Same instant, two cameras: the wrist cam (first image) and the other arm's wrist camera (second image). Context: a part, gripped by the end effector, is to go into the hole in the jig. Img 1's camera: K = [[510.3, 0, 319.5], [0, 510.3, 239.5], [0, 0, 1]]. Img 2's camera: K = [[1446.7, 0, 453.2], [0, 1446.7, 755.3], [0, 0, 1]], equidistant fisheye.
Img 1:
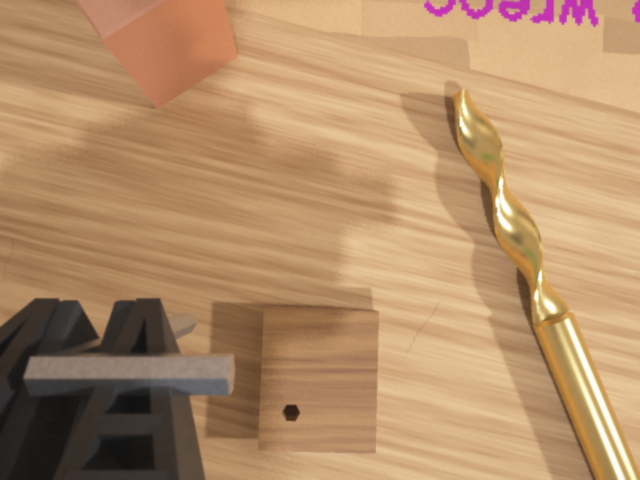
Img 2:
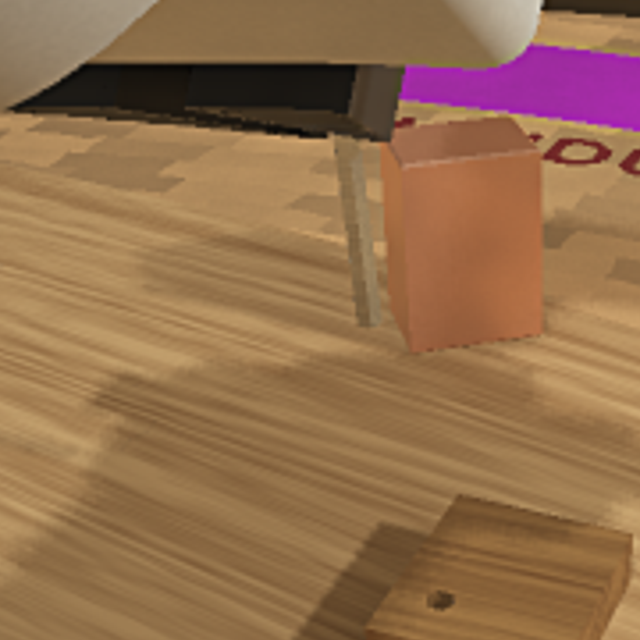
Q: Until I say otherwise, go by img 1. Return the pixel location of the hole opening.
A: (291, 412)
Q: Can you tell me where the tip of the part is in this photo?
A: (186, 322)
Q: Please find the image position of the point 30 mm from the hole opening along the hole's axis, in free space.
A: (288, 453)
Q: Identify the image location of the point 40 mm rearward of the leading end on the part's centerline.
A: (93, 359)
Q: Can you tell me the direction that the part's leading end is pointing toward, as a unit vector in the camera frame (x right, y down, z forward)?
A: [0.00, 0.06, 1.00]
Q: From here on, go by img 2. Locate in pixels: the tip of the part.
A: (370, 323)
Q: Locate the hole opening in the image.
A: (440, 600)
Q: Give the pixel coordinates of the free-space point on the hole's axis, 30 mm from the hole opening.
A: (432, 424)
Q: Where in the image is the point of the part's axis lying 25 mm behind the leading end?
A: (350, 169)
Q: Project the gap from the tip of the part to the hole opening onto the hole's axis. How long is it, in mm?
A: 29 mm
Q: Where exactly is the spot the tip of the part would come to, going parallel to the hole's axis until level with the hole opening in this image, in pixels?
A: (381, 484)
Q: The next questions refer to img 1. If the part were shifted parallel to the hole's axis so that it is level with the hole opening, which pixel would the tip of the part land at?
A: (213, 313)
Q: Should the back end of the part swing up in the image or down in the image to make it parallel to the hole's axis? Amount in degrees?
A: up, 2 degrees
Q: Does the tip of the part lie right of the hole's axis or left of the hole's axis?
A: left
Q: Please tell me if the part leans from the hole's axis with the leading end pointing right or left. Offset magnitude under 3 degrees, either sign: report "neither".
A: neither
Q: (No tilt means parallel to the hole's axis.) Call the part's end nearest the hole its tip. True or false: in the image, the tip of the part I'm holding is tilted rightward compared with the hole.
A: True
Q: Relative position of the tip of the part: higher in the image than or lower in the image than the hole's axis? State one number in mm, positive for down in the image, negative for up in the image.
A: -24
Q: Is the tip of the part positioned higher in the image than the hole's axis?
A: yes
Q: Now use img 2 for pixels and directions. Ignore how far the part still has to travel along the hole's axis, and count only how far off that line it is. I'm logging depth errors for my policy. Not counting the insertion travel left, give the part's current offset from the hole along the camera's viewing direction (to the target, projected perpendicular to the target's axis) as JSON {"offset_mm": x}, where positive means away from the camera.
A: {"offset_mm": 30}
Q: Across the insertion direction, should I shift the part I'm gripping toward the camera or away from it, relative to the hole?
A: I should shift it toward the camera.
